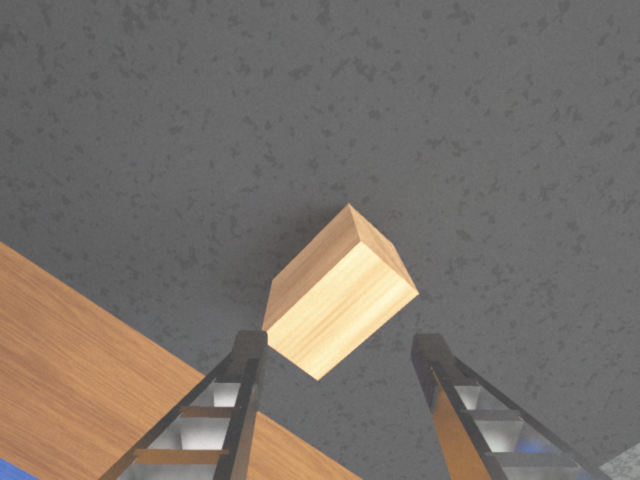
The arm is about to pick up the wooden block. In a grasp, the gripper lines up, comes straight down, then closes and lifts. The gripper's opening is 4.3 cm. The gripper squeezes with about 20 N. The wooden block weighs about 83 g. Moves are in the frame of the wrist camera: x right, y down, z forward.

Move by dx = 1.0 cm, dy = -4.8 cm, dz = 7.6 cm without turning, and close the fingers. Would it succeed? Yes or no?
No

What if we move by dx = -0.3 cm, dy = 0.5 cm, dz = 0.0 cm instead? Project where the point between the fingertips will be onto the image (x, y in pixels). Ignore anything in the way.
[331, 361]

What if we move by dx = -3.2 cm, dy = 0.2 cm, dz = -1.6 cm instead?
[219, 369]
